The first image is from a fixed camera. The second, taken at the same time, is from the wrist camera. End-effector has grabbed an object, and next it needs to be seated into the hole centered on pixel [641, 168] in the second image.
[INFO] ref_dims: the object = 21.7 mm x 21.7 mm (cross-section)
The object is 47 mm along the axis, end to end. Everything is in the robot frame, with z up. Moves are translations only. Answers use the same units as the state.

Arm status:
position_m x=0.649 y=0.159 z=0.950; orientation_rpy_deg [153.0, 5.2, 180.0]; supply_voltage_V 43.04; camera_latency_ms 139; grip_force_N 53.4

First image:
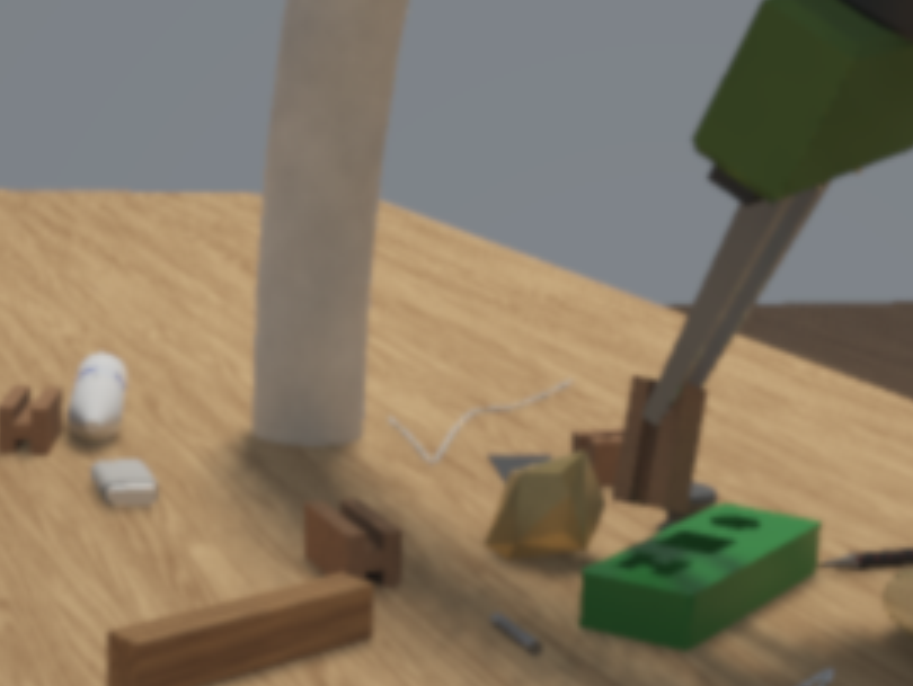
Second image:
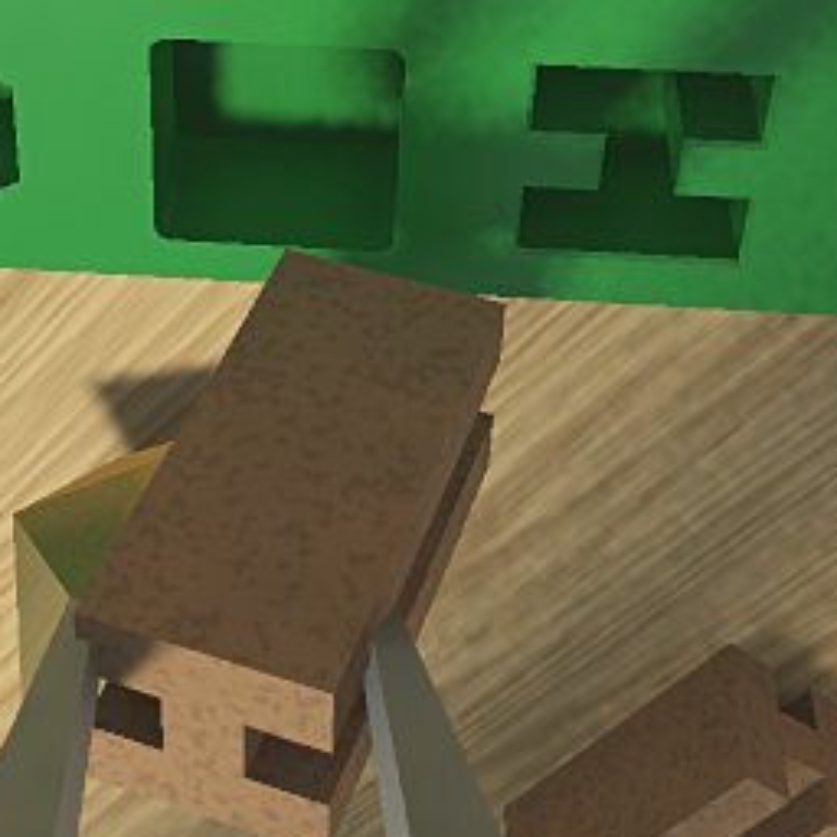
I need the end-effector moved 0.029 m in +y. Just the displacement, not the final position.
x=0.000 y=0.029 z=0.000
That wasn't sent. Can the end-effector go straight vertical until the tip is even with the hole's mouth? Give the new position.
x=0.649 y=0.159 z=0.936
